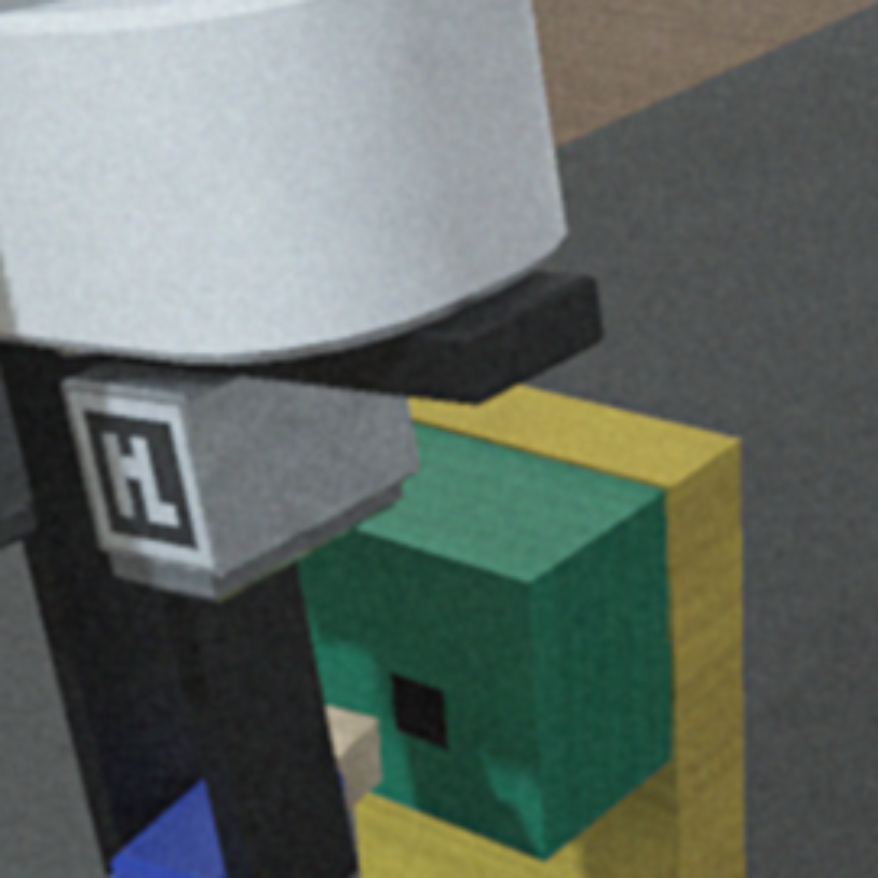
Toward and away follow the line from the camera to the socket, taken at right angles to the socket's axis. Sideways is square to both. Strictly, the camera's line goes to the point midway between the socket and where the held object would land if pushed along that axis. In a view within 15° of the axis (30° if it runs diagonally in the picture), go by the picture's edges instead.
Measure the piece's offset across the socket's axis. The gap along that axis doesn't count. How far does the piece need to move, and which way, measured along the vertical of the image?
2 mm toward the bottom

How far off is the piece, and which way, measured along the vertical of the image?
2 mm toward the top

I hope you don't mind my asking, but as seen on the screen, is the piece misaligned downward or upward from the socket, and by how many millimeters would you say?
Upward, 2 mm

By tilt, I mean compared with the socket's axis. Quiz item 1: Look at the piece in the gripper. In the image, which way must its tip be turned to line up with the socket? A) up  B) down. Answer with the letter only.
B

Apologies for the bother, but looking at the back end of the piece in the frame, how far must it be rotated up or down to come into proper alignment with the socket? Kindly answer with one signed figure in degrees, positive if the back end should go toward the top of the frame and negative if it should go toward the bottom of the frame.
+7°

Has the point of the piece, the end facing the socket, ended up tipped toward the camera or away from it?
Away from it

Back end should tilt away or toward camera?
away

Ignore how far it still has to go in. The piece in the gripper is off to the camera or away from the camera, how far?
To the camera, 4 mm.

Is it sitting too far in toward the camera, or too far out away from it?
Too far in toward the camera

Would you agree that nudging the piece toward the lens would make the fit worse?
Yes
